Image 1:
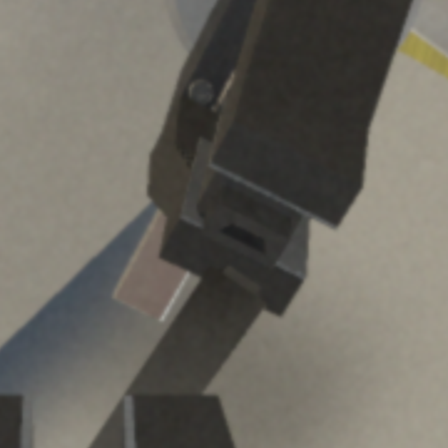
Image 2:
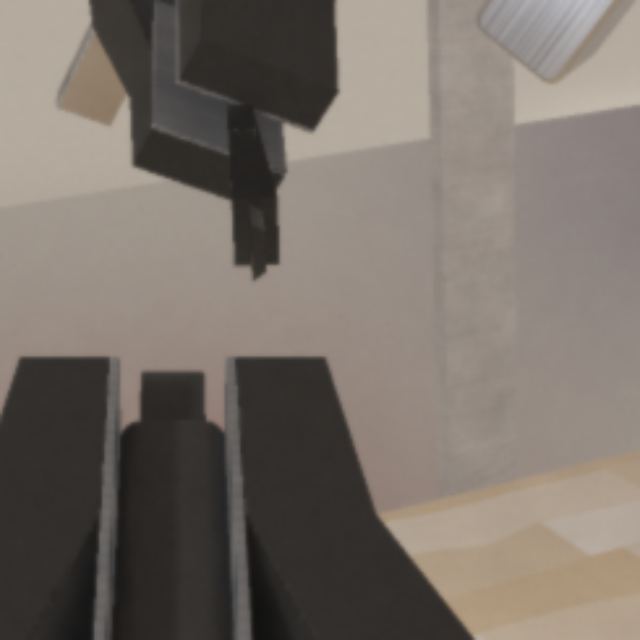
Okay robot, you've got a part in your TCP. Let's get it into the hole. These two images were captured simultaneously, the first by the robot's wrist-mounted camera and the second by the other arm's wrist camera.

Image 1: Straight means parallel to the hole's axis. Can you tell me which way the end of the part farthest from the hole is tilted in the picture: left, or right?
Left
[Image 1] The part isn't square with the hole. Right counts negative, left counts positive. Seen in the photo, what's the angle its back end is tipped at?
11°
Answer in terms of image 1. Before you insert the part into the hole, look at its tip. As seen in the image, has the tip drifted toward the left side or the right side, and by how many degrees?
The right side, 11 degrees
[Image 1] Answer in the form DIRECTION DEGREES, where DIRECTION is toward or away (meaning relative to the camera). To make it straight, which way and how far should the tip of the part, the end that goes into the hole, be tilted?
toward 4
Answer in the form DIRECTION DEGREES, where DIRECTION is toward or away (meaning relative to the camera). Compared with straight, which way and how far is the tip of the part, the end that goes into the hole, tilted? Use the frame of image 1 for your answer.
away 4
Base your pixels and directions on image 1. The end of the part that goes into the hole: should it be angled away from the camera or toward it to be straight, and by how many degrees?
Toward the camera, 4°
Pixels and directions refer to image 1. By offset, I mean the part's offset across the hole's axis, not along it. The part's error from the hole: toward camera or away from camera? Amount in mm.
Toward camera, 10 mm.
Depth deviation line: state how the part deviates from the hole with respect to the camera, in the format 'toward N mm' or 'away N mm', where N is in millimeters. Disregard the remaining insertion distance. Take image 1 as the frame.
toward 10 mm
